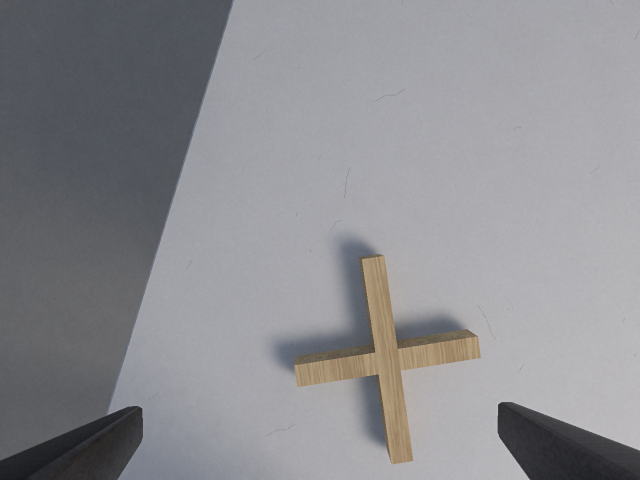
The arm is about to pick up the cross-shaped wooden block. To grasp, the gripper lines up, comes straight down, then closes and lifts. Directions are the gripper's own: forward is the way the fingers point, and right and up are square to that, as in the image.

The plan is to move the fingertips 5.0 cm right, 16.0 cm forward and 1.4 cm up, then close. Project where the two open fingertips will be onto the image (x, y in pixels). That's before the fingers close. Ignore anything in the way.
(310, 283) and (449, 283)

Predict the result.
It's held firmly, and lifts cleanly.
